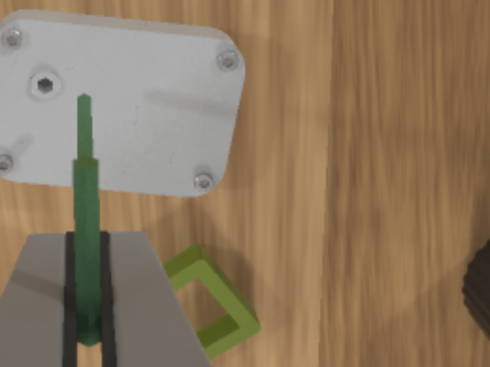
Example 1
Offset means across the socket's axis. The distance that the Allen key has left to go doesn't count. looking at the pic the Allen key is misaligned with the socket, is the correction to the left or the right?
to the left
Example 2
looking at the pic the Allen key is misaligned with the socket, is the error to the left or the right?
to the right
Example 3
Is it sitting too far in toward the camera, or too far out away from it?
Too far in toward the camera
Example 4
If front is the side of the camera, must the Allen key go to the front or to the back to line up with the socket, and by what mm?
To the back, 0.8 mm.
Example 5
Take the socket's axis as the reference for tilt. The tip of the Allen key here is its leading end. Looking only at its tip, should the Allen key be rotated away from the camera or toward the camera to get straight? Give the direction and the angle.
Away from the camera, 3°
